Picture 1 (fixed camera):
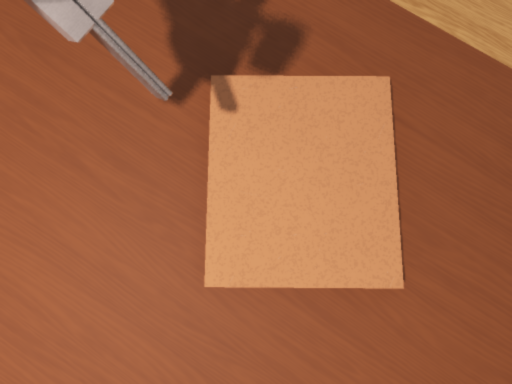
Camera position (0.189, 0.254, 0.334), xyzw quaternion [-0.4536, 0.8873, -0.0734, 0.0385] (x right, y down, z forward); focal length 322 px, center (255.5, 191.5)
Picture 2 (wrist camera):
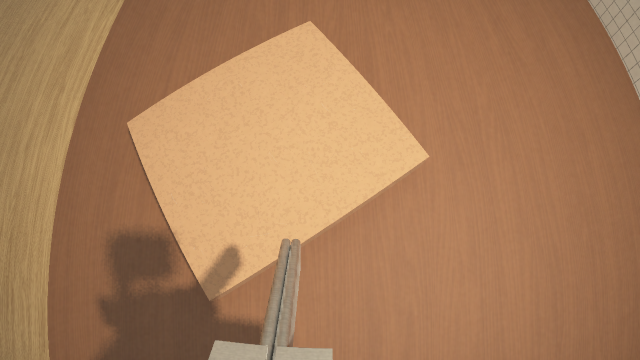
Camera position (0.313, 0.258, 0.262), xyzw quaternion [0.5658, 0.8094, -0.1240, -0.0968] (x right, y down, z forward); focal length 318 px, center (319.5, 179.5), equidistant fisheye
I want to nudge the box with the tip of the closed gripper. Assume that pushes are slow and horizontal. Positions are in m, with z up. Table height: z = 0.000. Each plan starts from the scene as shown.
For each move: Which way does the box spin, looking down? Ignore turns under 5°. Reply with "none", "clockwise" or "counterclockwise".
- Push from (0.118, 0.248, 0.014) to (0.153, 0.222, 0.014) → none
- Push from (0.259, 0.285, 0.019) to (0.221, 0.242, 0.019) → counterclockwise
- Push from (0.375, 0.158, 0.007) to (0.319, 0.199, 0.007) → counterclockwise
